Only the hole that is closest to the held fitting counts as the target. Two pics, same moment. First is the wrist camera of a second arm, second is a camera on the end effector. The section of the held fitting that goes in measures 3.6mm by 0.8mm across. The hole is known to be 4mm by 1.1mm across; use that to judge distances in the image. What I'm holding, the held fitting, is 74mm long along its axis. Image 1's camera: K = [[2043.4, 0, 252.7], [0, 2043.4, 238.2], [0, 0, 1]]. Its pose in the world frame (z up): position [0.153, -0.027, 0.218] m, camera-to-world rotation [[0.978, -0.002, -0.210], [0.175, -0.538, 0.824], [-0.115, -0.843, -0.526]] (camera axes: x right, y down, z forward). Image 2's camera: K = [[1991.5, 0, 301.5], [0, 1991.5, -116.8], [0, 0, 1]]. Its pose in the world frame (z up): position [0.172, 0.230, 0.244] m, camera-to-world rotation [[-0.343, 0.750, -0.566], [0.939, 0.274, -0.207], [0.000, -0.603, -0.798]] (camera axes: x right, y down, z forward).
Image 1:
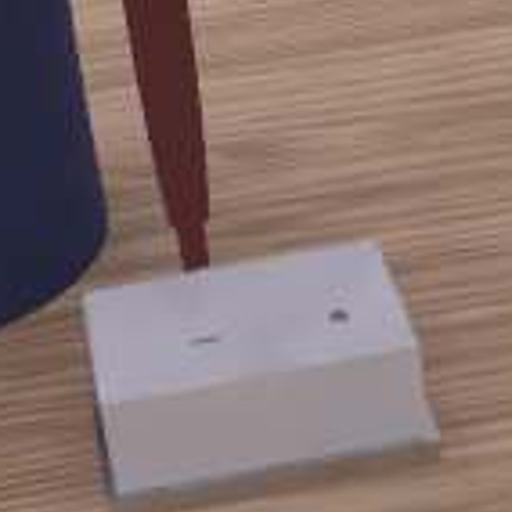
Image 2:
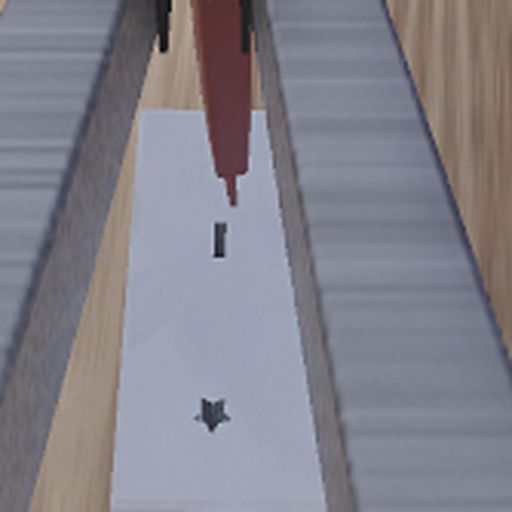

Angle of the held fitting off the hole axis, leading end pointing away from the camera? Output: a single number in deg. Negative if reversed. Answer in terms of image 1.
0
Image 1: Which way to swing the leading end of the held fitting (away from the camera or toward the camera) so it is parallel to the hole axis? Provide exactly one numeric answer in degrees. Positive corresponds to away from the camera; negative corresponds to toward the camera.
0
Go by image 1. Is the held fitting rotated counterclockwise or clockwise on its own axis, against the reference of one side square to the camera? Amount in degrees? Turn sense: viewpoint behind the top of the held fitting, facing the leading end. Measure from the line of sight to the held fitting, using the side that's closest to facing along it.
Unclear from this view: probably between 7° clockwise and 49° counterclockwise. A closer look or another angle would help.
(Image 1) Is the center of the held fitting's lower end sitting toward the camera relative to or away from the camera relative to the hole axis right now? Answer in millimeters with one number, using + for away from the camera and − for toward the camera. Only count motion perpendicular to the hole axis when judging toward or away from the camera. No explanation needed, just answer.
1.4
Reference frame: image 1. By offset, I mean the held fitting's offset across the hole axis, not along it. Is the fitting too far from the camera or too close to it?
Too far from the camera, by 1.4 mm.
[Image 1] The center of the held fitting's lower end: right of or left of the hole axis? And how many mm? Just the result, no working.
right, 0.2 mm
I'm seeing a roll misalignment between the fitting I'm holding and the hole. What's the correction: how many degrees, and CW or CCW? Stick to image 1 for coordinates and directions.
12° CW
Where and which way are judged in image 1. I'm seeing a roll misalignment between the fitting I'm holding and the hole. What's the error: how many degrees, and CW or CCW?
12° CCW
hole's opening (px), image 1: (206, 340)
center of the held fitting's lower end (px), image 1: (196, 267)
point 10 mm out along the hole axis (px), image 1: (196, 278)
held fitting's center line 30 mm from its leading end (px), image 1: (165, 67)
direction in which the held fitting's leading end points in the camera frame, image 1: [0.11, 0.84, 0.53]
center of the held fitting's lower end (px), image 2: (230, 191)
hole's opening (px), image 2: (220, 239)
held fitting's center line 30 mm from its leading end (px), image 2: (220, 20)
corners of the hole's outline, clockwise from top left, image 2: (215, 222), (226, 222), (225, 257), (213, 257)
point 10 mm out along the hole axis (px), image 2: (216, 192)
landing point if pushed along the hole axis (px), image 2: (233, 242)
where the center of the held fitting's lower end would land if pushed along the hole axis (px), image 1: (206, 334)
